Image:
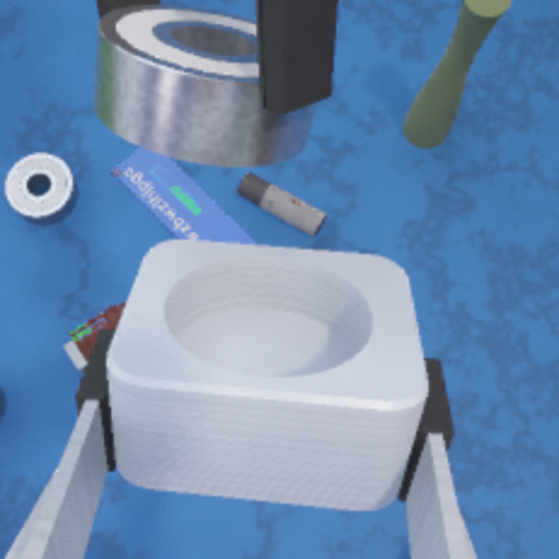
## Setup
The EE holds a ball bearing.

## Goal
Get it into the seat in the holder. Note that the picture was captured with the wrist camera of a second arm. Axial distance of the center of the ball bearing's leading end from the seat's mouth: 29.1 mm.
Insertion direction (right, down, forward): [-0.03, 0.78, 0.62]
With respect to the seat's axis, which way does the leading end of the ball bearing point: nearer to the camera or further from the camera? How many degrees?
Further, 0.8°
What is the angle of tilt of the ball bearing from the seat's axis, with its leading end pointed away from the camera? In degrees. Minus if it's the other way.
0.8
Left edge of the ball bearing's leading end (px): [95, 97]
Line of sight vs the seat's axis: 55.3°
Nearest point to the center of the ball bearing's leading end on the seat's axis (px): [281, 158]
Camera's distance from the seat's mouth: 12.9 cm
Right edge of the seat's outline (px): [372, 314]
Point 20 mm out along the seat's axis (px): [277, 210]
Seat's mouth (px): [268, 309]
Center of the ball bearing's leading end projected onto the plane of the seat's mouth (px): [200, 260]
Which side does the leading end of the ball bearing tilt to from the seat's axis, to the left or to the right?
Left
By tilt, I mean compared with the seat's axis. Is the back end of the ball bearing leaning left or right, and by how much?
Right, 8.1°
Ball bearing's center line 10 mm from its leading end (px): [211, 59]
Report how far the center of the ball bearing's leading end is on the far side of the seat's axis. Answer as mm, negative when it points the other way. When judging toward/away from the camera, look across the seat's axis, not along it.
16.4
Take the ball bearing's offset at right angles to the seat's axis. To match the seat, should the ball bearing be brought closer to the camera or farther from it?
Closer
